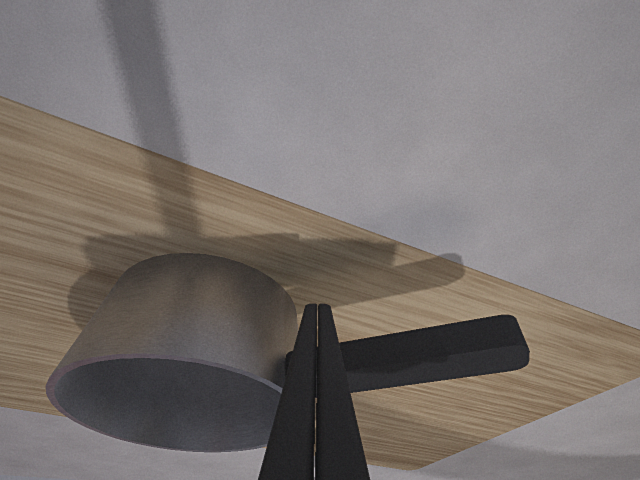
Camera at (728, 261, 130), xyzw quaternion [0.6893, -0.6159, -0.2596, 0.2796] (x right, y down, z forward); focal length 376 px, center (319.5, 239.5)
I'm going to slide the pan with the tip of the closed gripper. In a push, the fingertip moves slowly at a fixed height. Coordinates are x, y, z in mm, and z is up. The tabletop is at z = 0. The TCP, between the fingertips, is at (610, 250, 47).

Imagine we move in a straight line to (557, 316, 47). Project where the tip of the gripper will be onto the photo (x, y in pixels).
(165, 362)

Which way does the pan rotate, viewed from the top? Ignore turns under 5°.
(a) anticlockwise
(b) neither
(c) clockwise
a

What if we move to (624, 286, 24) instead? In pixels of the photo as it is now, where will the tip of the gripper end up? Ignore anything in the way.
(231, 229)

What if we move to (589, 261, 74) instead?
(280, 398)

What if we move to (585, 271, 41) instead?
(263, 324)

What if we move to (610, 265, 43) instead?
(281, 296)

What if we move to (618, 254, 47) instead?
(309, 293)

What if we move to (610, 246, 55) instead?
(330, 325)

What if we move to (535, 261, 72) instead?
(277, 442)
